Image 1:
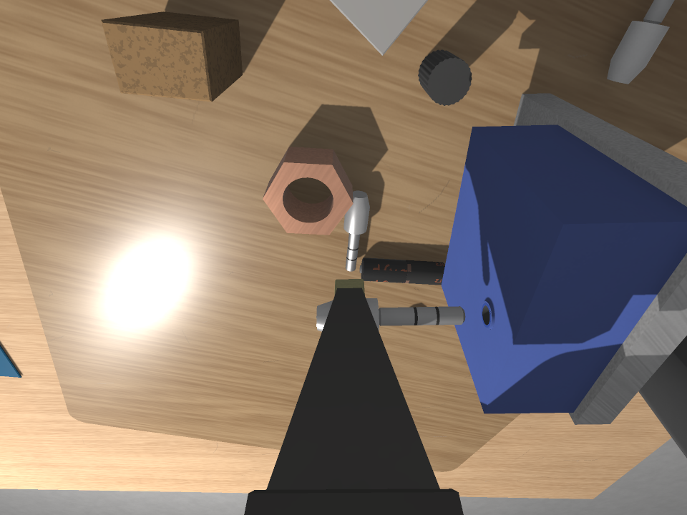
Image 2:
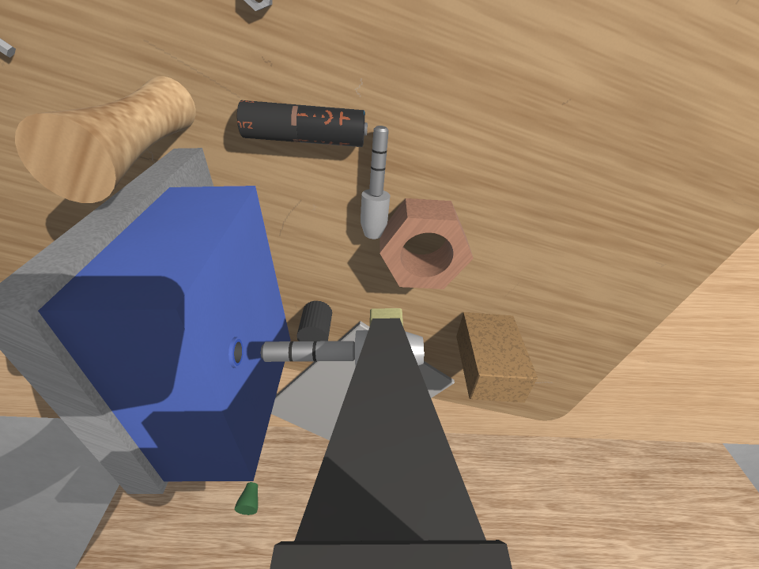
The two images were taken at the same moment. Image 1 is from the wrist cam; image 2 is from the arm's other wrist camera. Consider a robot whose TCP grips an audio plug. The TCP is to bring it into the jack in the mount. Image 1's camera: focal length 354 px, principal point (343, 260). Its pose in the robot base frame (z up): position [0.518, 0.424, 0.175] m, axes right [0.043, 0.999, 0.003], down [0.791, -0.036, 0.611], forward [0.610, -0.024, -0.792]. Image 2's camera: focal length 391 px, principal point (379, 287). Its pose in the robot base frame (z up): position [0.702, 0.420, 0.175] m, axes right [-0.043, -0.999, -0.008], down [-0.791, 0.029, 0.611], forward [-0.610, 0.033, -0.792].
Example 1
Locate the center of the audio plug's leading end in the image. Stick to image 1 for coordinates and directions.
(463, 315)
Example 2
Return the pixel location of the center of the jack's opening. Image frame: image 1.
(486, 315)
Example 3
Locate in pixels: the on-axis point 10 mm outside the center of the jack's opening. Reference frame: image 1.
(457, 315)
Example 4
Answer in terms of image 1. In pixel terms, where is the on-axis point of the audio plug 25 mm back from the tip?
(391, 316)
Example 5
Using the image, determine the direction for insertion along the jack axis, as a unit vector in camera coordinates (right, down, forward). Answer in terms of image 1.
[1.00, -0.02, -0.01]
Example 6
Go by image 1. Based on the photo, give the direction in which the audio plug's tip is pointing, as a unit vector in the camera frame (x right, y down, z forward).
[1.00, -0.02, -0.01]
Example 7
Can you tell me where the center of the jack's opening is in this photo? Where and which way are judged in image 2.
(238, 352)
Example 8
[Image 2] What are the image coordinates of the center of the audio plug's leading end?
(262, 351)
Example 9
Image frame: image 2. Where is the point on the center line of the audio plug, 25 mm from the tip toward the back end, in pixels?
(340, 351)
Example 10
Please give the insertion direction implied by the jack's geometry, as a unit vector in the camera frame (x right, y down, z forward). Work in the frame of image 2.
[-1.00, 0.01, 0.02]
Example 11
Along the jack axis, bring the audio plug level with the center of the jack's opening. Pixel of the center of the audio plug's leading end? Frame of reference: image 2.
(238, 351)
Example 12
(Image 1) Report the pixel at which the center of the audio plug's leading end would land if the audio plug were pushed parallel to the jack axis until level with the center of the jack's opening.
(486, 314)
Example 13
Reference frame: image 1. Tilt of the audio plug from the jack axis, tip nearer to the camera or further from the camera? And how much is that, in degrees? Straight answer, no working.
0°
